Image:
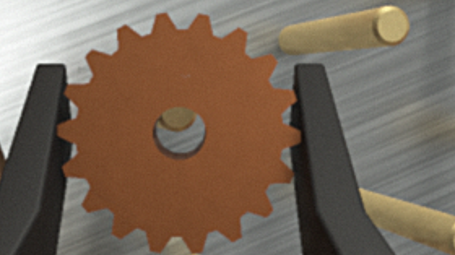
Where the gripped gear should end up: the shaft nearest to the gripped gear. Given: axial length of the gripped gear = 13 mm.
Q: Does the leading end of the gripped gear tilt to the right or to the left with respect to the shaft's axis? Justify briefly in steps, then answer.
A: Leading end at [180, 128]
10 mm back along its center line: [179, 132]
If it were straight, that would be at [194, 132]
The difference has a component of 14.3 px to the left
At about 6.94 px/mm, that's 14.3 / 6.94 = 2.1 mm
Its rear end leans asin(2.1 / 10) = 12° that way, so its leading end points to the right
Answer: Right
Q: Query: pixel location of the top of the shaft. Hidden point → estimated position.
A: [177, 111]
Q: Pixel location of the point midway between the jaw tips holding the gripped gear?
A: [180, 102]
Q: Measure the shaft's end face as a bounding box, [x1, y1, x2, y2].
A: [161, 94, 193, 127]
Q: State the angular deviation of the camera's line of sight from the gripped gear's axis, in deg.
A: 3 degrees
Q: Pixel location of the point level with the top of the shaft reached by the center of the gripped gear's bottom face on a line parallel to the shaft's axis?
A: [164, 124]
